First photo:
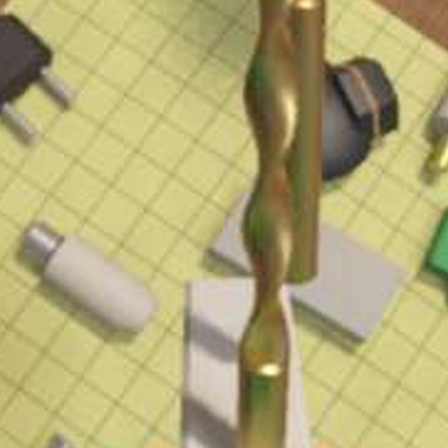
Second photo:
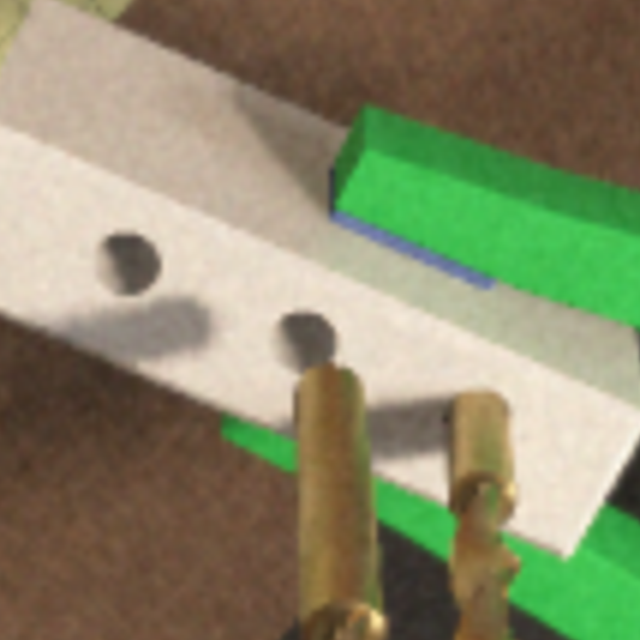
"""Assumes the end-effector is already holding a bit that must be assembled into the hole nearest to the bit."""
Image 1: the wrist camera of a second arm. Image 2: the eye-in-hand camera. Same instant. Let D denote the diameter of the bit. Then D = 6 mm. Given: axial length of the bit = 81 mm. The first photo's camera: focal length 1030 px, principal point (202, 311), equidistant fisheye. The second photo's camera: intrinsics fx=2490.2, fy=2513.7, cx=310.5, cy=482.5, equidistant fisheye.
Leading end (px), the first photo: (293, 276)
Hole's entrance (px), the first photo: (254, 391)
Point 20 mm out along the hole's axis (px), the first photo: (257, 257)
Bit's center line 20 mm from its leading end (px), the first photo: (297, 129)
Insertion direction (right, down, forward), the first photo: [0.00, 0.88, 0.48]
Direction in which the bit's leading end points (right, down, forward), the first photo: [0.02, 0.84, 0.54]
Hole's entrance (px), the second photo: (304, 342)
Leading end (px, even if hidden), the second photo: (329, 392)
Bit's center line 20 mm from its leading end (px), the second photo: (336, 518)
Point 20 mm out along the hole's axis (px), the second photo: (295, 443)
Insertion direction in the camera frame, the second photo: [0.03, -0.47, 0.88]
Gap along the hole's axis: 17.8 mm
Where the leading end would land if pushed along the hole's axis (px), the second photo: (334, 304)
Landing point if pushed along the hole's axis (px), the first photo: (287, 394)
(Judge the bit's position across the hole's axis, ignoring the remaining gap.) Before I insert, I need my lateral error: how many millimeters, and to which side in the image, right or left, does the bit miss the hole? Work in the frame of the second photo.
2.5 mm, right
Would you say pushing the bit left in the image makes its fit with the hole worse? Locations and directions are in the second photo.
No
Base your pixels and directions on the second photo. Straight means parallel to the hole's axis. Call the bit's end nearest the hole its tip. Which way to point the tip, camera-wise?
Away from the camera.
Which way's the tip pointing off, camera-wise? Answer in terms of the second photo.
Toward the camera.
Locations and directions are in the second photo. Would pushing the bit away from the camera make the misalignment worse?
No
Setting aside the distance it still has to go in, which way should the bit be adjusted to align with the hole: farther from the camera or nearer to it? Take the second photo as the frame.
Farther
